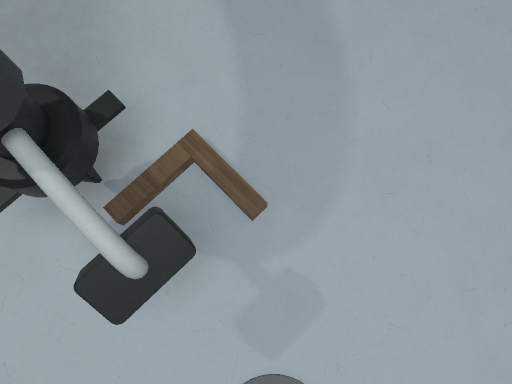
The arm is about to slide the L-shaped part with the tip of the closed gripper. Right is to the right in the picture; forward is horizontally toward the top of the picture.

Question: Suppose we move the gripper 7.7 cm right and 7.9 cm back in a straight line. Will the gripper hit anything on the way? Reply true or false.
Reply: true
